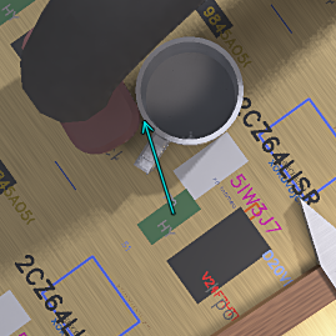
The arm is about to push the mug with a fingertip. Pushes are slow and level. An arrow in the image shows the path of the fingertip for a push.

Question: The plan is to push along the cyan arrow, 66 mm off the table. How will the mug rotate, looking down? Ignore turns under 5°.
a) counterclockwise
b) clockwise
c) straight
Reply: b
